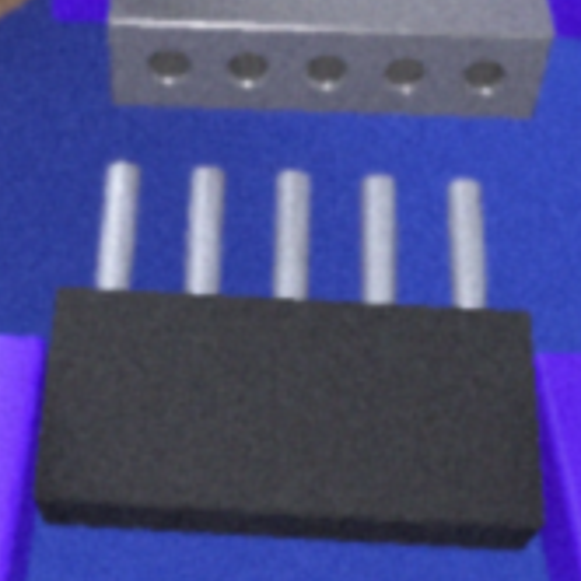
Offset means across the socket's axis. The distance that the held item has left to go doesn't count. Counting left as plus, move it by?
-3.6 mm
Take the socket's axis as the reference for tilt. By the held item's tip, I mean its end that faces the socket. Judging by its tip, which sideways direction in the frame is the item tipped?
Right
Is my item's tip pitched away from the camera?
No.
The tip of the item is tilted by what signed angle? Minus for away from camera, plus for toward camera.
+15°
